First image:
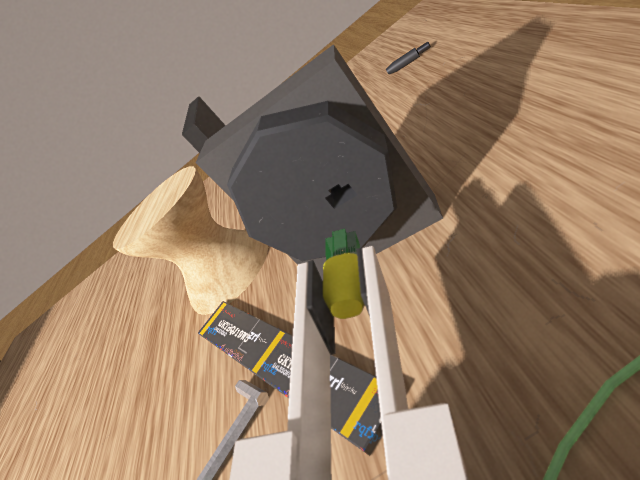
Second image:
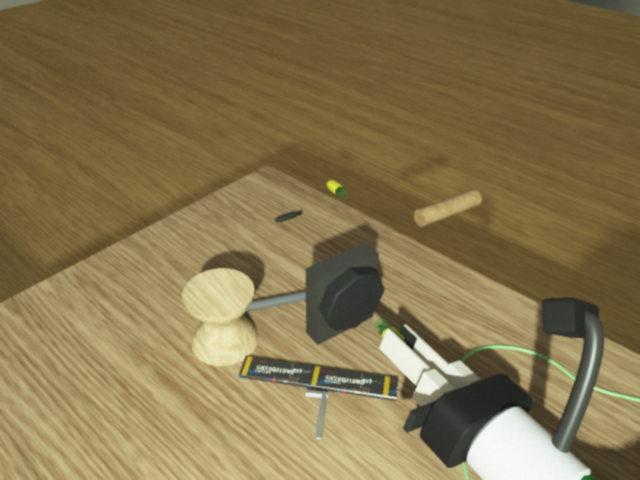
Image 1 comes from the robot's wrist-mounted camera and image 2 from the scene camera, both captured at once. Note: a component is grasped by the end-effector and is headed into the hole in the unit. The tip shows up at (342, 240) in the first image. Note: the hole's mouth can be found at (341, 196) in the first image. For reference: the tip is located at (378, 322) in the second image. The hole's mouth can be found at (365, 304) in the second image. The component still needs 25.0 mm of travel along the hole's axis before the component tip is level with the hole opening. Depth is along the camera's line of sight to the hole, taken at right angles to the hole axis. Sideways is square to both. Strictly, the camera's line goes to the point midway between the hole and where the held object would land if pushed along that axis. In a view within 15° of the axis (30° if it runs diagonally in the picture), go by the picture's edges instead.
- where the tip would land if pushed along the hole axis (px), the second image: (362, 307)
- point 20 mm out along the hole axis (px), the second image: (377, 316)
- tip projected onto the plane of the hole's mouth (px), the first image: (340, 204)
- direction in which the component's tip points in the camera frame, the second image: [-0.56, -0.52, 0.65]
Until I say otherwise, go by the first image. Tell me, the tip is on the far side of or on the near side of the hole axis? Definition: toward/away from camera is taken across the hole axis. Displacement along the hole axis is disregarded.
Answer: far side
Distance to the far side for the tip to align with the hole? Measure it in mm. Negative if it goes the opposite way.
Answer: -4.1
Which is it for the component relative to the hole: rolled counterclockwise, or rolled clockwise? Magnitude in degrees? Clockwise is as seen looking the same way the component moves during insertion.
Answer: 18° clockwise
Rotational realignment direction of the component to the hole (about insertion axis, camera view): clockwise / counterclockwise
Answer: counterclockwise
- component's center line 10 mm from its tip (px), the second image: (384, 328)
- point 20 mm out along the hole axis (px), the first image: (342, 224)
